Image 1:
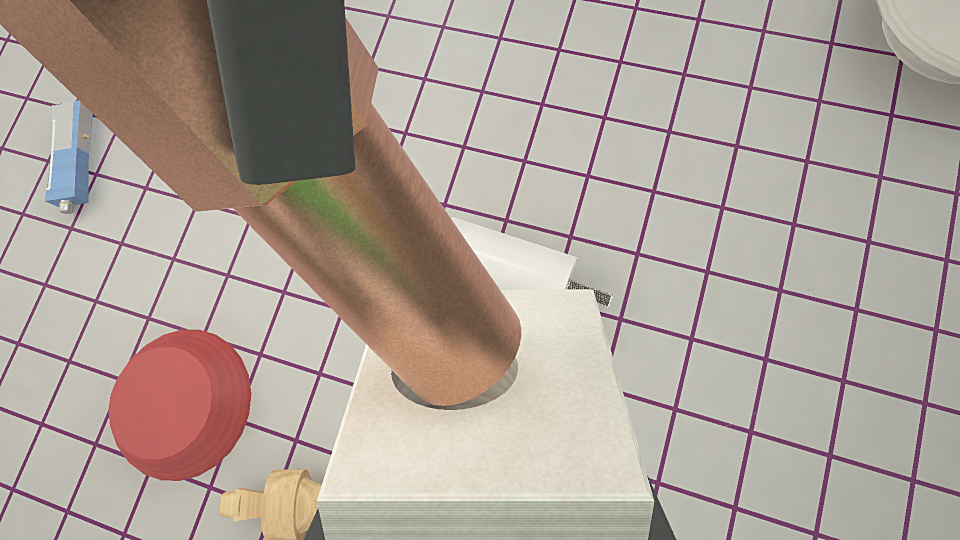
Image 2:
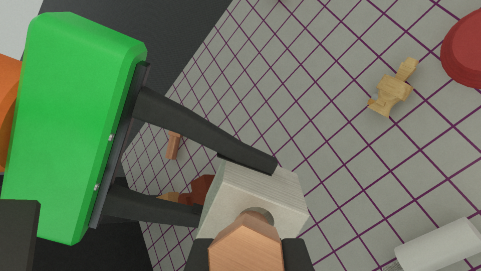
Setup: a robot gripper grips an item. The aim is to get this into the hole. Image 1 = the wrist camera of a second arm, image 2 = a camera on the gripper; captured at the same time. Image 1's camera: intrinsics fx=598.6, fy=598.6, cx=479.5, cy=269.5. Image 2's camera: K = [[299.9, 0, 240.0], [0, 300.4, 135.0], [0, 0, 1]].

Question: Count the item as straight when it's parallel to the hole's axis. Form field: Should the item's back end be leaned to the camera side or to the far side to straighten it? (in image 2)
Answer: The back end should be leaned 29° to the far side.
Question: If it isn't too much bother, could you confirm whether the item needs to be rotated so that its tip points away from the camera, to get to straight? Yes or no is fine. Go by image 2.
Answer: No
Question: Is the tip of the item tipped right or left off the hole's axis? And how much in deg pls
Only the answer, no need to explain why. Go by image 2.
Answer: 1° right
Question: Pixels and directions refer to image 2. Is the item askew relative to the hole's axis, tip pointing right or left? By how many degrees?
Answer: 1° right
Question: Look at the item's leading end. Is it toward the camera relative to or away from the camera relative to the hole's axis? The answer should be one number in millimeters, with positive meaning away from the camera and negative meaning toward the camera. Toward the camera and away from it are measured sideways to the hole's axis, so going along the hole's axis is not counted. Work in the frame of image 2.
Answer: 1
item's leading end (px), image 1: (463, 349)
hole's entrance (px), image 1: (454, 366)
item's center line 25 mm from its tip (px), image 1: (375, 242)
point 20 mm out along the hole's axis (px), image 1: (449, 261)
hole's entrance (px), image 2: (255, 222)
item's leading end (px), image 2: (250, 229)
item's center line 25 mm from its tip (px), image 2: (249, 238)
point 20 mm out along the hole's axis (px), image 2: (256, 247)
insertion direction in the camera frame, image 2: [0.03, -0.36, 0.93]
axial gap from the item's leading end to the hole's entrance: 5 mm
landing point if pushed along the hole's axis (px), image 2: (250, 223)
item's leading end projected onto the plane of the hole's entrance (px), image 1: (464, 374)
